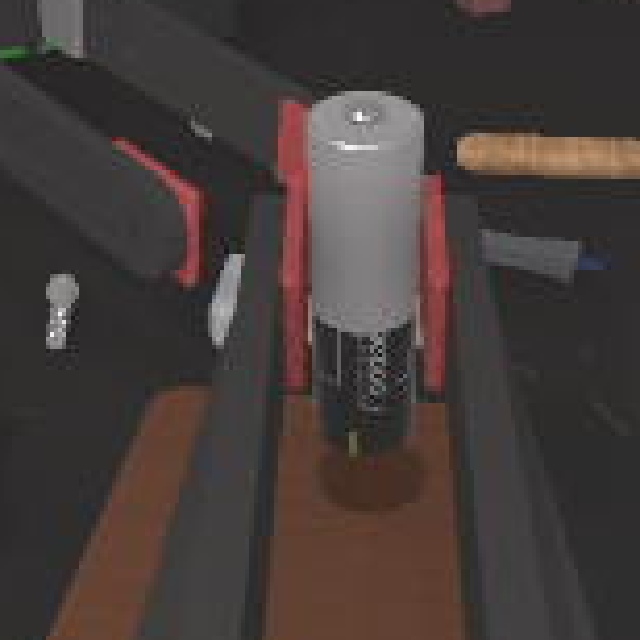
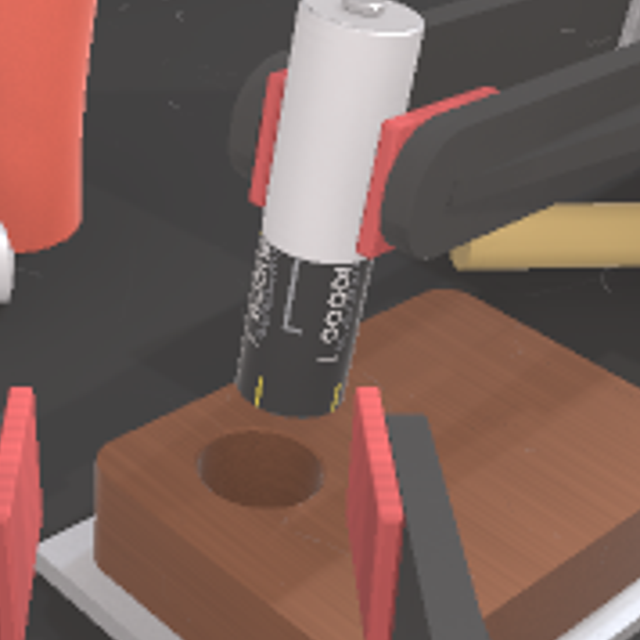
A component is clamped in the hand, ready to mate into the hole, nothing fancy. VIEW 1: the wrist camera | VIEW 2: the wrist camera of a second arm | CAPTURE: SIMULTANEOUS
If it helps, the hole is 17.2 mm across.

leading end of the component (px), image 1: (364, 422)
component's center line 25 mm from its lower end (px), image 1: (364, 284)
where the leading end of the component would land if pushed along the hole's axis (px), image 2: (279, 461)
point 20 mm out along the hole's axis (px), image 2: (275, 342)
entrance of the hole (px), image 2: (260, 466)
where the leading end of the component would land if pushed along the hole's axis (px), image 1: (364, 484)
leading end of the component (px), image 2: (289, 391)
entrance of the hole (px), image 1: (372, 471)
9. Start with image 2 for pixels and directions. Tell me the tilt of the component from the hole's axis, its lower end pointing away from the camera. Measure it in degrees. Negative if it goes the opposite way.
-4
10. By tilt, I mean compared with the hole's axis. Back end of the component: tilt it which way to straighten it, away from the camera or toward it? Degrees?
Toward the camera, 4°
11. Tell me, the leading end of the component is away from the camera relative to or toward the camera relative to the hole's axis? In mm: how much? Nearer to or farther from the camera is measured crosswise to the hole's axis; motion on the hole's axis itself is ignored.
away, 1.6 mm
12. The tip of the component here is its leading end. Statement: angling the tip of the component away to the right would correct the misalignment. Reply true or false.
true
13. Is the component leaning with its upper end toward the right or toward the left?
Its upper end is leaning toward the right.
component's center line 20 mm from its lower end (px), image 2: (315, 253)
